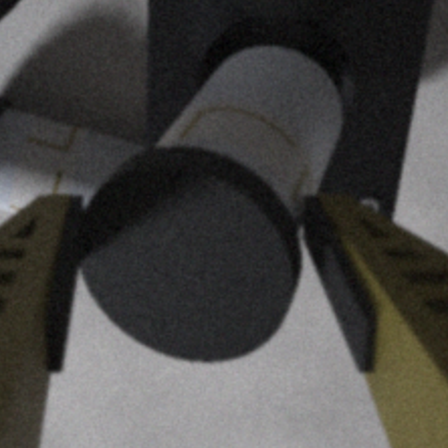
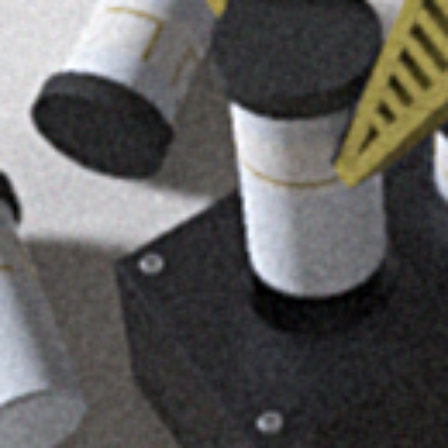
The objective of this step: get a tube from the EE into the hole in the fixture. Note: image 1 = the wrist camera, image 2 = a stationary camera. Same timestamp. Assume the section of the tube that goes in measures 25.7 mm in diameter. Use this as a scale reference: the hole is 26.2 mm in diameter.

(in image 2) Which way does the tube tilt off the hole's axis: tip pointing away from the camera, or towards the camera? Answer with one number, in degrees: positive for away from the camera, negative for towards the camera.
-13
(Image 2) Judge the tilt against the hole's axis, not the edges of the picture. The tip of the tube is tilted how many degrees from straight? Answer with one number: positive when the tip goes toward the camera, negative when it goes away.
+13°
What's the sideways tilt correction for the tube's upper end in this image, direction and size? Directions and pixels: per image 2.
Right, 2°
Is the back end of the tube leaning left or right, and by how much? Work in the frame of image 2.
Left, 2°
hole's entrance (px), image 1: (274, 85)
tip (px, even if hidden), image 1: (273, 109)
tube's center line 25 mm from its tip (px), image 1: (238, 169)
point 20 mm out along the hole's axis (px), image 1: (271, 139)
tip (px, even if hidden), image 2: (318, 248)
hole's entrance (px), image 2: (320, 272)
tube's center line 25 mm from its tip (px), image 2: (308, 155)
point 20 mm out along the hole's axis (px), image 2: (317, 218)
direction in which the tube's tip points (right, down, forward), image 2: [0.03, 0.76, 0.64]
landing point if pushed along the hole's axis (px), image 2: (319, 272)
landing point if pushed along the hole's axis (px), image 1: (275, 86)
